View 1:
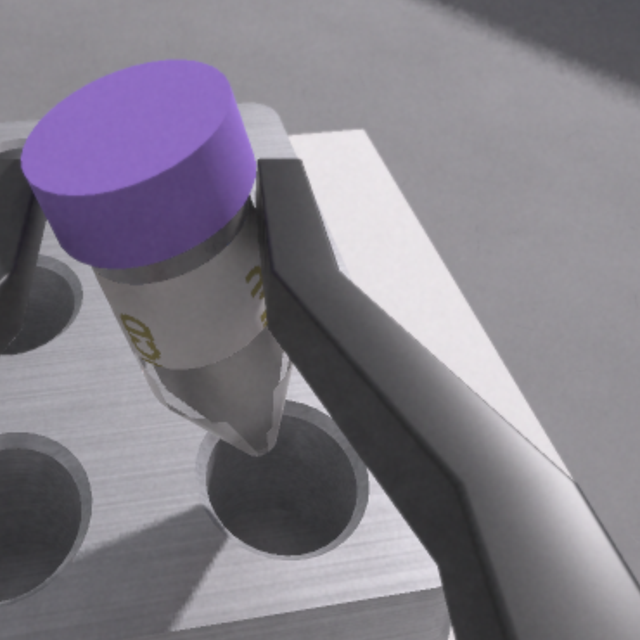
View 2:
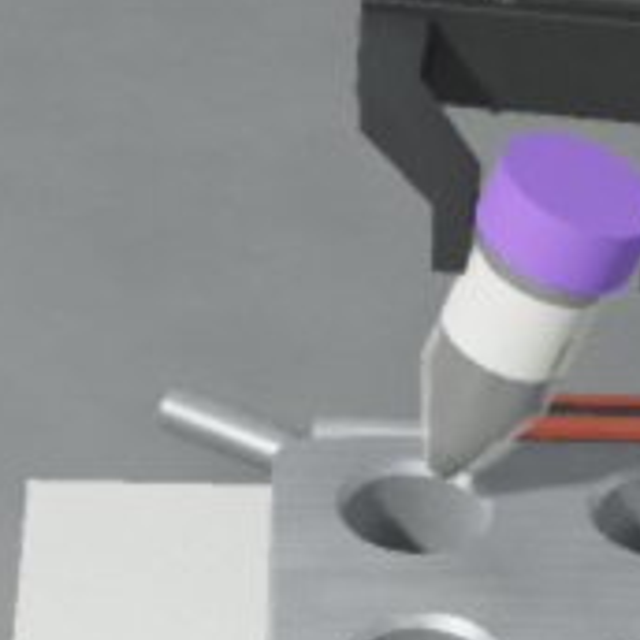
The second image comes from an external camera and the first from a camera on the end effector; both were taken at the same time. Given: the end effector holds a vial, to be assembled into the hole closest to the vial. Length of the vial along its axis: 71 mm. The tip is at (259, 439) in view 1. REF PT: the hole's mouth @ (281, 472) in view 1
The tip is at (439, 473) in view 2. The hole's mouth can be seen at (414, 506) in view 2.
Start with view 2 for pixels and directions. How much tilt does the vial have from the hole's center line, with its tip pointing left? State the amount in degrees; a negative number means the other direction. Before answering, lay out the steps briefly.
Tip at (439, 473)
50 mm back along its center line: (537, 275)
If it were straight, that would be at (457, 256)
The difference has a component of 80.6 px right
At about 5.32 px/mm, that's 80.6 / 5.32 = 15.2 mm
Its rear end leans asin(15.2 / 50) = 18° that way, so its tip points left
=> +18
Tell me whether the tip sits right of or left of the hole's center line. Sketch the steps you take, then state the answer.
Tip at (439, 473), hole at (414, 506)
Gap along the axis ≈ 8.9 mm
Pushed straight in, it lands at (436, 509)
Its miss has a component of 22.0 px right
Scale that way ≈ 4.97 px/mm
Offset = 22.0 / 4.97 = 4.4 mm
=> Right
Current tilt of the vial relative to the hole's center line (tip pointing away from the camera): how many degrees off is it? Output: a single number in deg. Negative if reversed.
+1
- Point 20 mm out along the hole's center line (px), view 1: (286, 396)
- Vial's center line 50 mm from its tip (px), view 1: (172, 232)
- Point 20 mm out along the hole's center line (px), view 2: (421, 424)
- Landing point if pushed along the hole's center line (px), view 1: (257, 471)
